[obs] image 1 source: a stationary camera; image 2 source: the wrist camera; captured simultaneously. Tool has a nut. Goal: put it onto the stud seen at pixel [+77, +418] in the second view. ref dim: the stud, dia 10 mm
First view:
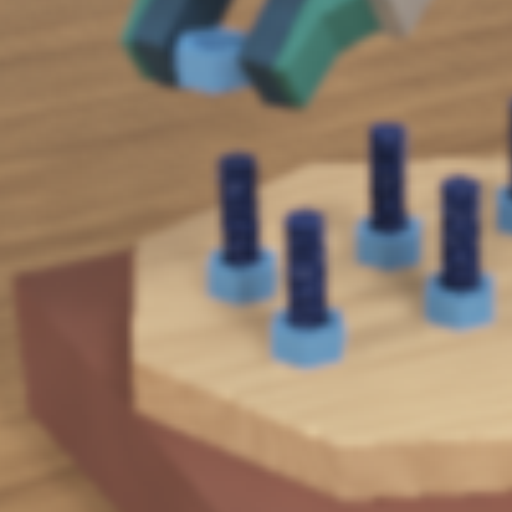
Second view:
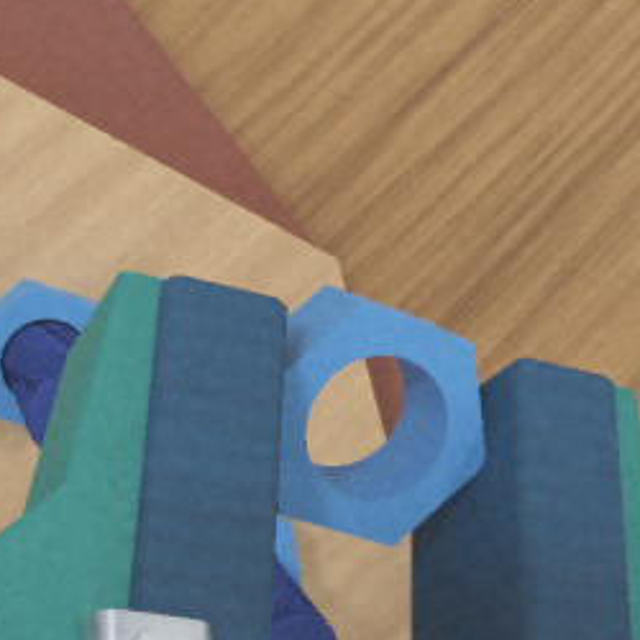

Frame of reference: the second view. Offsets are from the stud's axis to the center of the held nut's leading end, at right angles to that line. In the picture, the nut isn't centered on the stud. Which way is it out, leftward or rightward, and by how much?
Rightward, 15.7 mm
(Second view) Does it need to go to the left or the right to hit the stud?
left
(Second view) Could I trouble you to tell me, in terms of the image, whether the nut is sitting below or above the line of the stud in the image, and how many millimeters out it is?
Above, 9.4 mm
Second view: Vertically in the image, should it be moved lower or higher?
Lower
